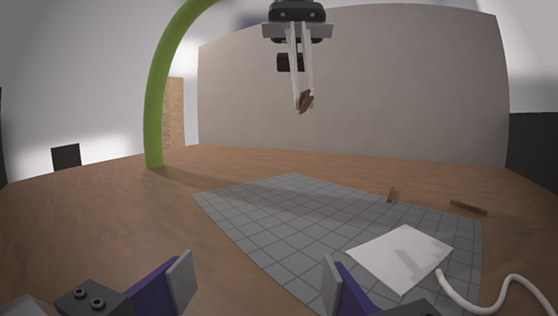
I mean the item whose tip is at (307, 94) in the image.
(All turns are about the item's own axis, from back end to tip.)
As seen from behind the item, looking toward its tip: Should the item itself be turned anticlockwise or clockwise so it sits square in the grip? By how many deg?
24 degrees anticlockwise

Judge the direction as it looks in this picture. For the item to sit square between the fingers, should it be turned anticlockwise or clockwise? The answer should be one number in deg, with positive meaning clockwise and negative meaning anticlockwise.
24
